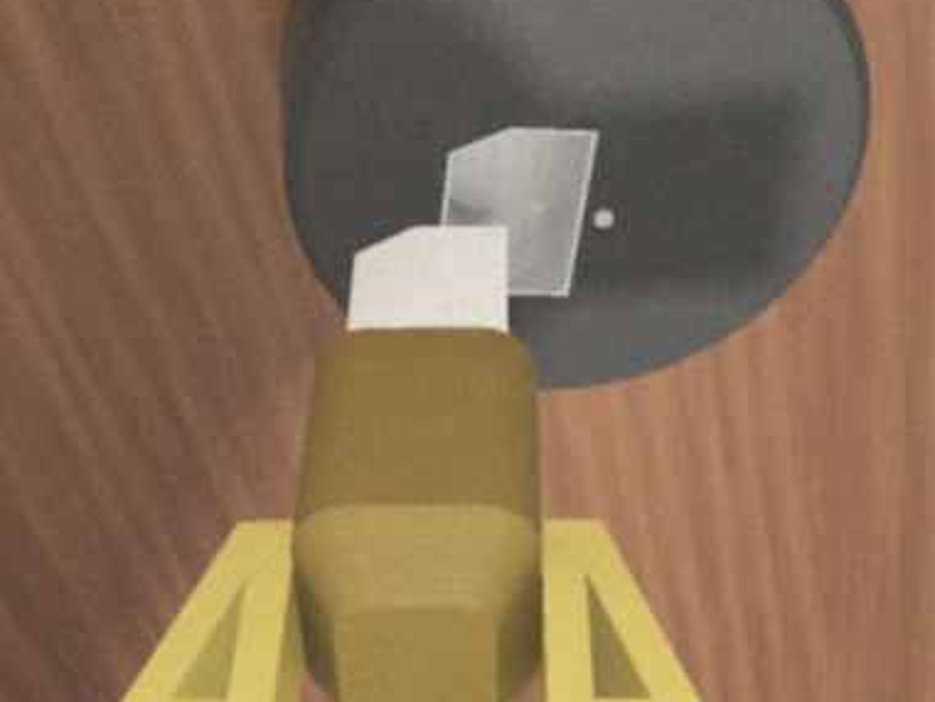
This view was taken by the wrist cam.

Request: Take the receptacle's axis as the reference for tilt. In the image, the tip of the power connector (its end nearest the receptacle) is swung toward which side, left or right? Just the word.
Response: right
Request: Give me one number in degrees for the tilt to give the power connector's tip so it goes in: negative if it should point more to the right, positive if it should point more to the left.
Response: +7°
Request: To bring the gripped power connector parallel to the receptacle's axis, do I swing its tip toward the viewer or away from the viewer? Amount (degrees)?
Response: Toward, 1°
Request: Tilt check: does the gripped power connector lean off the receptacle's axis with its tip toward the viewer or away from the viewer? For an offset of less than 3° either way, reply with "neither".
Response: neither
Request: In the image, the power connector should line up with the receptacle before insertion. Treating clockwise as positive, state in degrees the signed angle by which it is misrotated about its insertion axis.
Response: -7°
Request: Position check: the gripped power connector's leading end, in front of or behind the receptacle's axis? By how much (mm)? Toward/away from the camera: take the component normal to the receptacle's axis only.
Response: In front, 6.6 mm
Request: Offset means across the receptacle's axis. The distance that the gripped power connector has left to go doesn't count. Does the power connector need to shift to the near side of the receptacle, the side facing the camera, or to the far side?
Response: far
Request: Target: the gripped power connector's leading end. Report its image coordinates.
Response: (433, 312)
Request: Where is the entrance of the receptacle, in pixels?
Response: (512, 214)
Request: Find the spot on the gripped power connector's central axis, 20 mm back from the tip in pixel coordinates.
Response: (426, 457)
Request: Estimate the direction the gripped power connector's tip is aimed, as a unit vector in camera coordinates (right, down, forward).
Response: [0.01, -0.67, 0.74]
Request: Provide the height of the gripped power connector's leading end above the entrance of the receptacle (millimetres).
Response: 22.6 mm
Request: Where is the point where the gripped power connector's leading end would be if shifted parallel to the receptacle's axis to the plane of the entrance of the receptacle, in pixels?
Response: (413, 180)
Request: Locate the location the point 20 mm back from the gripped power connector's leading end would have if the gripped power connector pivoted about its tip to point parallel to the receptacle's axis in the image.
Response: (455, 456)
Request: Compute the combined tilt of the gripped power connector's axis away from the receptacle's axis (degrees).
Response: 7°
